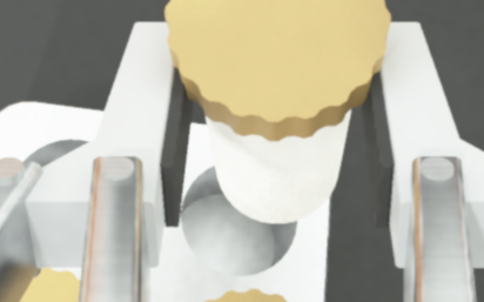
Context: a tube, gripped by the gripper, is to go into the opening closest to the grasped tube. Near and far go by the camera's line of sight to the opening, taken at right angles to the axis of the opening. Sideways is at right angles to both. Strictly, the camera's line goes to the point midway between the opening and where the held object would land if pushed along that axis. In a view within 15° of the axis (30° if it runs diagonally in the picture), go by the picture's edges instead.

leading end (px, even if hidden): [277, 164]
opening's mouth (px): [239, 216]
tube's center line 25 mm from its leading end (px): [277, 129]
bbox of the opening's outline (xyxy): [180, 160, 297, 276]
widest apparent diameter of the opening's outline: 118 px
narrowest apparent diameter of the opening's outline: 114 px
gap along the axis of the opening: 38.4 mm
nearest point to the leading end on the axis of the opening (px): [263, 176]
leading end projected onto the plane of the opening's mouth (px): [252, 205]
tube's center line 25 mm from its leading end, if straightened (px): [298, 129]

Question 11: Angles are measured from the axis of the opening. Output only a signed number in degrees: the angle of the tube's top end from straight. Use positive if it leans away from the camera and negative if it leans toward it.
-5.1

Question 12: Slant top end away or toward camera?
away

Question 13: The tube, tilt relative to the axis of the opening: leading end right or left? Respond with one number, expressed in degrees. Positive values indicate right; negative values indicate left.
8.8

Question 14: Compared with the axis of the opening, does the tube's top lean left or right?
left

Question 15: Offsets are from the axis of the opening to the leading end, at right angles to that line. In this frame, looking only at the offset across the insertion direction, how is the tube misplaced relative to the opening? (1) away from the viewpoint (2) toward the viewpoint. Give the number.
1

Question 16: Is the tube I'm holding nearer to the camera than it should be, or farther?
It's farther than it should be.
